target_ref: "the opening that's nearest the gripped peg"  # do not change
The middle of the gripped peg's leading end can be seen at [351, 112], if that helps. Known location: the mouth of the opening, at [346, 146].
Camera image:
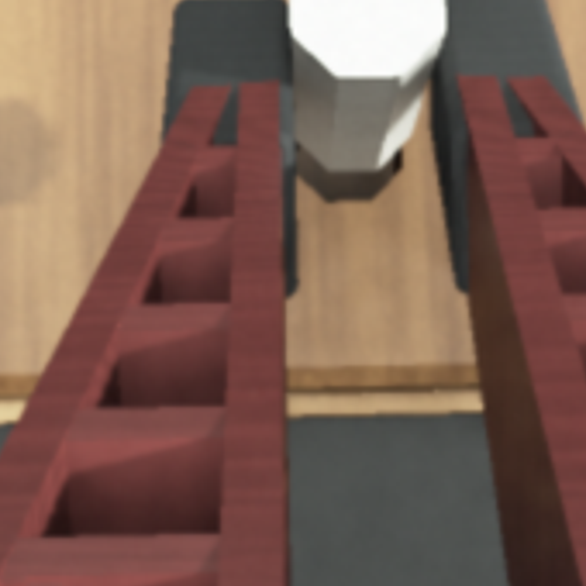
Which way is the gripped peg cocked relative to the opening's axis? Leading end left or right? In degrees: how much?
left, 0.1°
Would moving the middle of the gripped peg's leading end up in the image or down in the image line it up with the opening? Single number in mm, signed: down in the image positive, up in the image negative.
0
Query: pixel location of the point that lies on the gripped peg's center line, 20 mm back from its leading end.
[357, 71]
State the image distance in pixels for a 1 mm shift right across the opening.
11.1
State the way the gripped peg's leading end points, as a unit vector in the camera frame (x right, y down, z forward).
[0.04, 0.28, 0.96]
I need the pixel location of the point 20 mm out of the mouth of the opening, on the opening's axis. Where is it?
[351, 112]
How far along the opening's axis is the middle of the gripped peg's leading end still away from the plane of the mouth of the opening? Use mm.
Unclear from nearly end-on: probably 2 to 24 mm. A look from the side would help.
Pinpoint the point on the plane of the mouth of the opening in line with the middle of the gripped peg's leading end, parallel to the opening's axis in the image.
[346, 145]
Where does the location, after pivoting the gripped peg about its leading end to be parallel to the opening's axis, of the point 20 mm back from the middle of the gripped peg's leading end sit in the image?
[356, 71]
